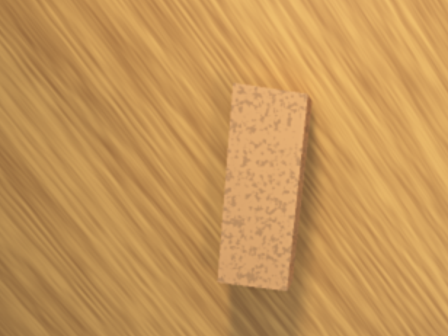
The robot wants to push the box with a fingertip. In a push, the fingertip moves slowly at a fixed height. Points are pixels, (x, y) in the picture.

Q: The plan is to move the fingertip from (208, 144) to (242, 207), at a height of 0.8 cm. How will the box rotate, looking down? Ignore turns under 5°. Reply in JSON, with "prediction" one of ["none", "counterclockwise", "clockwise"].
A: {"prediction": "counterclockwise"}
